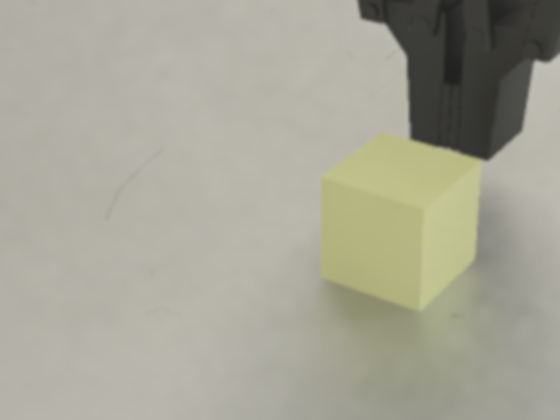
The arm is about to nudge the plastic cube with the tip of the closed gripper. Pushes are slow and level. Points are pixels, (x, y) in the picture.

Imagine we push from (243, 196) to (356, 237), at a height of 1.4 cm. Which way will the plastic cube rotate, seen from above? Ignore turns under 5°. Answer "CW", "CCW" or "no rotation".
CCW
